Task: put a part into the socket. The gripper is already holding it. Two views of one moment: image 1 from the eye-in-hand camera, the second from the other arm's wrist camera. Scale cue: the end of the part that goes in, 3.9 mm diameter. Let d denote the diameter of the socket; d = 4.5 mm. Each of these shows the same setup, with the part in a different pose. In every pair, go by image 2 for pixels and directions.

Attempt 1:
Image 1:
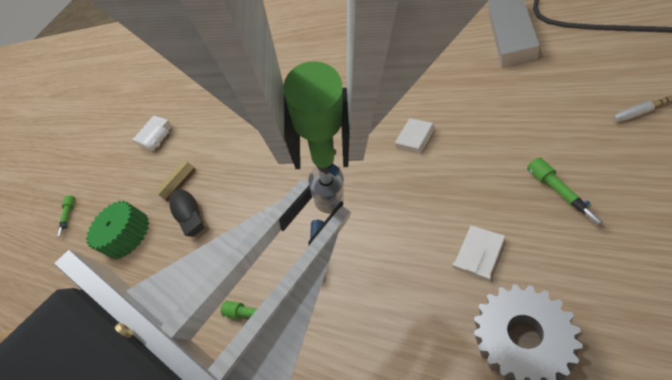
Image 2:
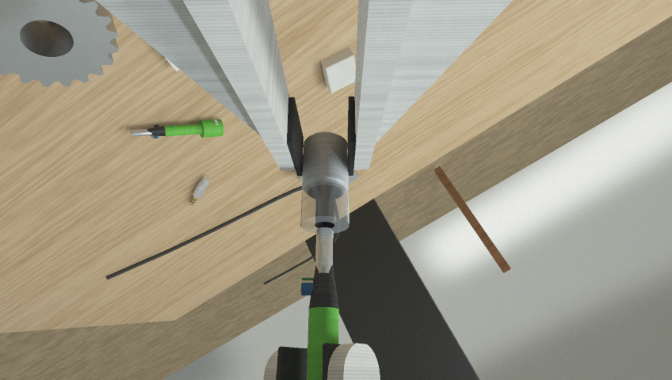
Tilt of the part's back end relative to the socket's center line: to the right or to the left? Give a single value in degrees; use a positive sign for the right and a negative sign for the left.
0
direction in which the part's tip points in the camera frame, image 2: [0.00, -0.89, 0.45]
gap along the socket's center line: 1 mm

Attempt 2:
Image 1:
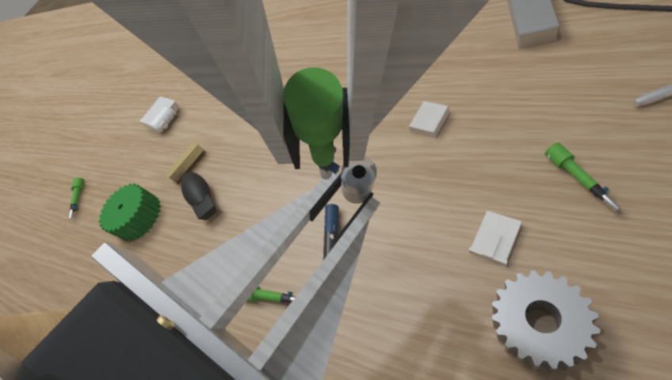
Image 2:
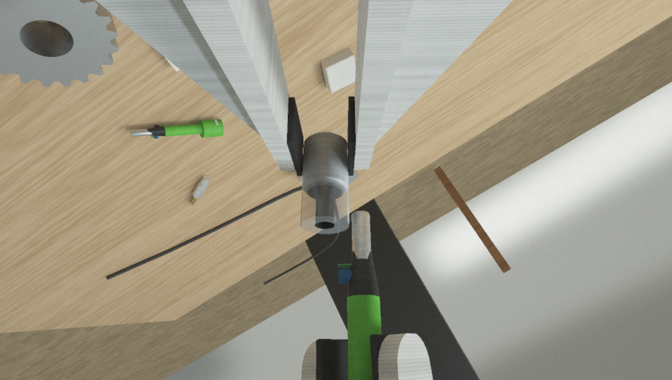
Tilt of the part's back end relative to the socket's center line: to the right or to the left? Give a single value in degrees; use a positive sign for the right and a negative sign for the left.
0
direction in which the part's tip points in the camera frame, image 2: [0.00, -0.89, 0.45]
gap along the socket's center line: 0 mm

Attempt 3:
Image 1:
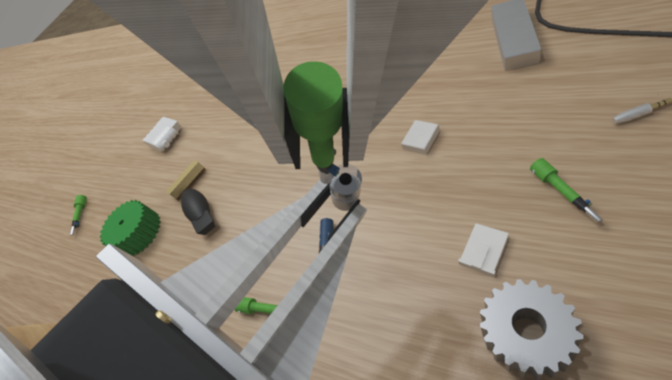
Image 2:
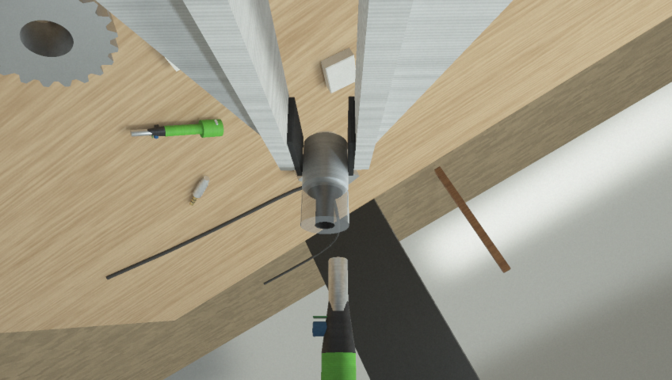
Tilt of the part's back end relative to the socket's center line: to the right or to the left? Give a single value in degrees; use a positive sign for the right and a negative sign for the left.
0
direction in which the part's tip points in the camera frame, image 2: [0.00, -0.89, 0.45]
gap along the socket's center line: 10 mm

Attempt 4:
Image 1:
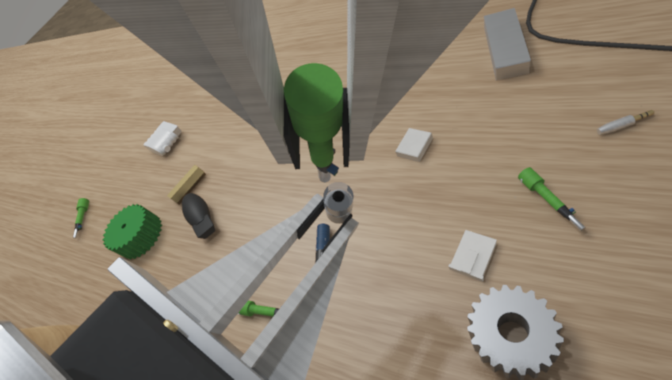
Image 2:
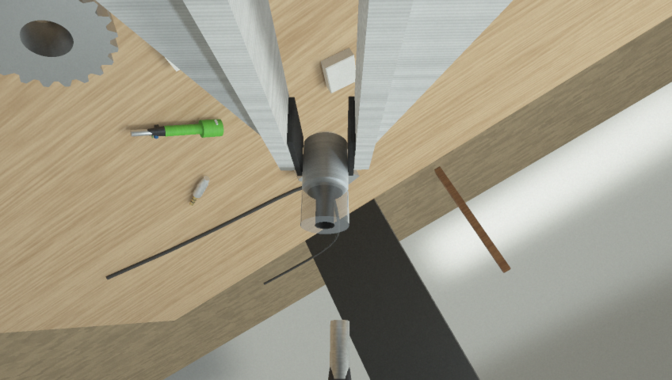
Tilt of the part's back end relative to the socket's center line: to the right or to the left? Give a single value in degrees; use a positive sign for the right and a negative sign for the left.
-1
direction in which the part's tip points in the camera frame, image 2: [0.01, -0.89, 0.46]
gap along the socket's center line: 22 mm

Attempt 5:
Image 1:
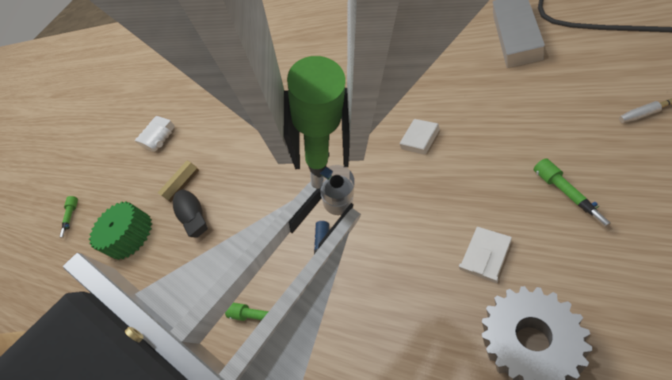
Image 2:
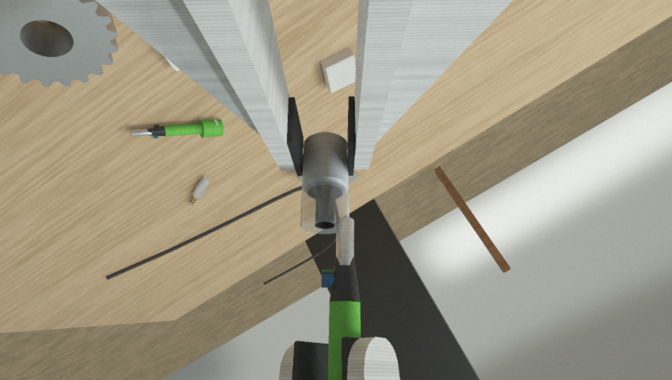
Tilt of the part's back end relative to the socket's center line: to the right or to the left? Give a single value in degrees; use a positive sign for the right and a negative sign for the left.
-1
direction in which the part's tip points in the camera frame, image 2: [0.01, -0.93, 0.37]
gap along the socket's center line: 0 mm
